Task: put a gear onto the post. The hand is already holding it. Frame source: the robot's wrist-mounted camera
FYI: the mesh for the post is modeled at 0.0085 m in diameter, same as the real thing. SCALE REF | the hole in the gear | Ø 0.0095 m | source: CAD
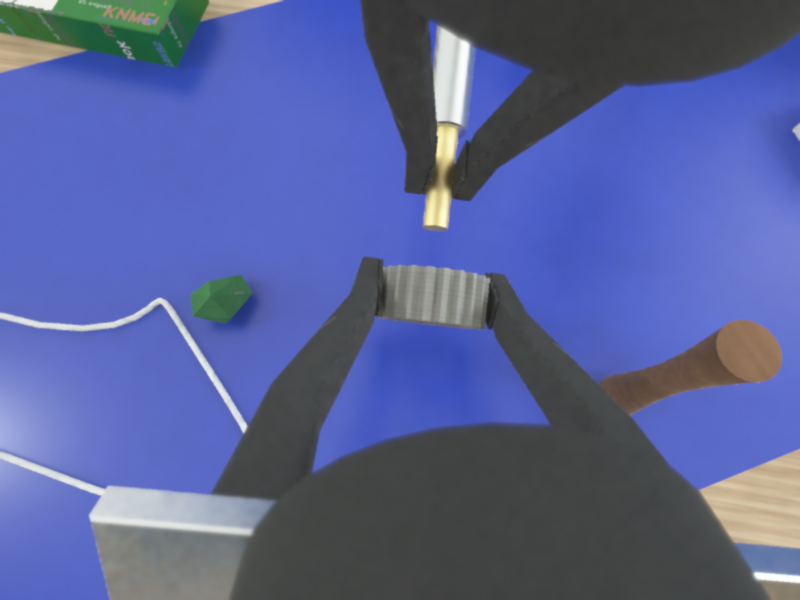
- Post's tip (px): x=435, y=228
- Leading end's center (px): x=435, y=274
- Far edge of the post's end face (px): x=434, y=231
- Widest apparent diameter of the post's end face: 25 px
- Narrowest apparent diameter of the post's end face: 6 px
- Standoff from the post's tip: 15.1 mm
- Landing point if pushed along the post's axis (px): x=440, y=230
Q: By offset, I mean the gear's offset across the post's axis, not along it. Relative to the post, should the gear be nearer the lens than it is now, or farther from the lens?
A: Nearer
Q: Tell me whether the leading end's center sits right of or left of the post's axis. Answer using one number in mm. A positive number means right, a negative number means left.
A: 1.9
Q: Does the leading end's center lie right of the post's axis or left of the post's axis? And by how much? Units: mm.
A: 1.9 mm right
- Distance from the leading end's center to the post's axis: 3.4 mm
